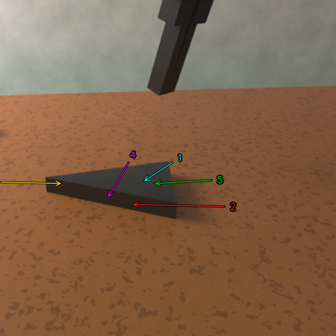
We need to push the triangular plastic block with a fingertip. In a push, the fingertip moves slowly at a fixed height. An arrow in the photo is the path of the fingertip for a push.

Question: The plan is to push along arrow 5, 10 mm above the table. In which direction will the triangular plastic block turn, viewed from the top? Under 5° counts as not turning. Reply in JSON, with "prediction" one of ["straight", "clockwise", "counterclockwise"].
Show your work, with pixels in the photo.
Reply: The push goes from [211, 180] to [155, 183].
In the photo, it goes mostly left.
The center of mass is at [129, 186].
The push's line passes through the center of mass.
Pushing left, through the center of mass, slides it with almost no turn.
Answer: {"prediction": "straight"}
